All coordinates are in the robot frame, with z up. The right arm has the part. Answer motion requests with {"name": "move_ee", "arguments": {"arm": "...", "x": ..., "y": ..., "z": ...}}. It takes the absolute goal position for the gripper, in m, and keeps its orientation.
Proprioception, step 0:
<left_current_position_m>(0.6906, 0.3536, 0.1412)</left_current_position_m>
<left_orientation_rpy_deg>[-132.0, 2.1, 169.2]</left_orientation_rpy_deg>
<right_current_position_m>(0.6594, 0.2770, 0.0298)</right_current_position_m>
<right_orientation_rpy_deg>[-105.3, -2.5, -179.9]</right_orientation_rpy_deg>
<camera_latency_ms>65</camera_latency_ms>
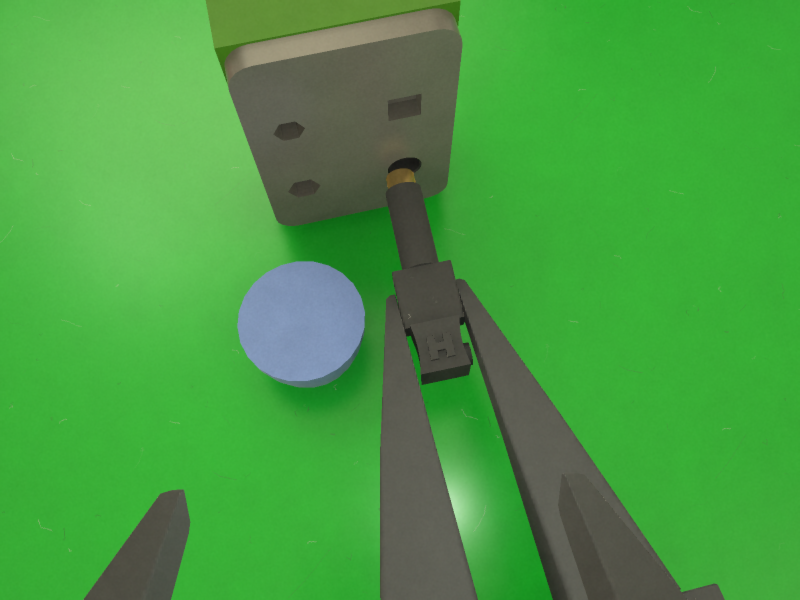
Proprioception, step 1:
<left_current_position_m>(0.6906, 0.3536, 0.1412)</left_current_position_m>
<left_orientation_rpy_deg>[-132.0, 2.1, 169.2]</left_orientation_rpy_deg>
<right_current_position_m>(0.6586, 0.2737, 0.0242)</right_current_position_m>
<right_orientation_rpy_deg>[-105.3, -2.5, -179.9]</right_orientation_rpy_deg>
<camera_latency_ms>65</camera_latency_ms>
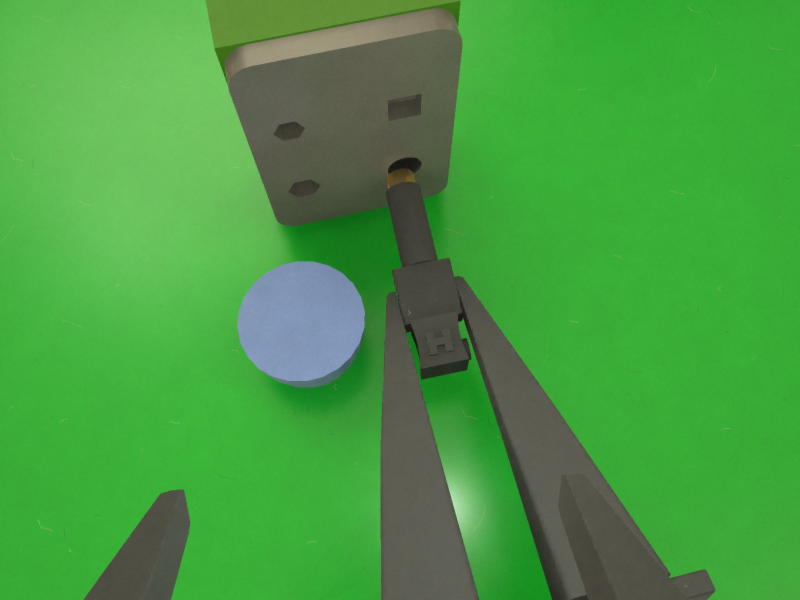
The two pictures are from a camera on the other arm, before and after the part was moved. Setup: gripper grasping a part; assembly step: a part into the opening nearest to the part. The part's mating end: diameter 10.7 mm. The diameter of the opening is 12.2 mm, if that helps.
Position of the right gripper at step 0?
(0.6594, 0.2770, 0.0298)
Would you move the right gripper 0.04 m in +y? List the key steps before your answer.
Now at (0.6586, 0.2737, 0.0242)
Move by (0.0000, 0.0400, 0.0000)
x: 0.6586 + 0.0000 = 0.6586
y: 0.2737 + 0.0400 = 0.3137
z: 0.0242 + 0.0000 = 0.0242
=> {"name": "move_ee", "arguments": {"arm": "right", "x": 0.6586, "y": 0.3137, "z": 0.0242}}
